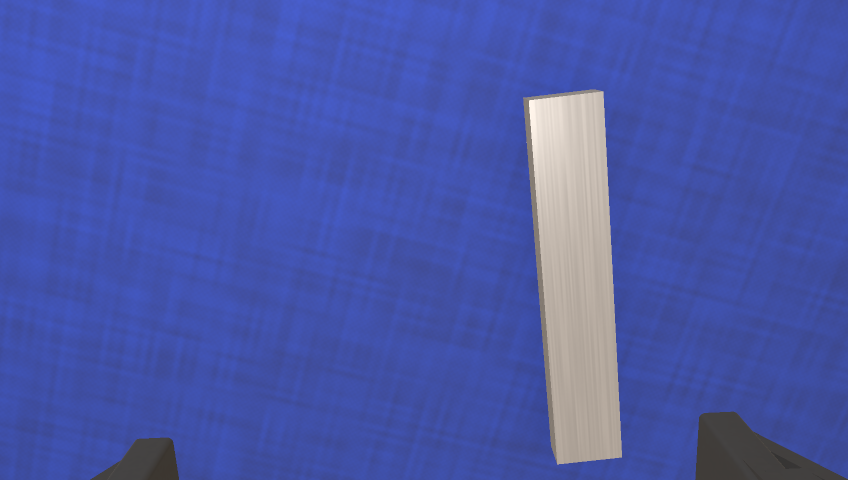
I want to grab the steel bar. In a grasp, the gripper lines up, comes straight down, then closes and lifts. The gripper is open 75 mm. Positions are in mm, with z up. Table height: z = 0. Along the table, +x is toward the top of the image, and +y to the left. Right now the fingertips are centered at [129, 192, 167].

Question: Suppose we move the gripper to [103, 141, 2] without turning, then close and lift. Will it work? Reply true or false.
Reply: true

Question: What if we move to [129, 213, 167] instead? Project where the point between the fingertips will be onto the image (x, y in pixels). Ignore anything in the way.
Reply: [295, 474]

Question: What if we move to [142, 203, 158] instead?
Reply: [364, 370]
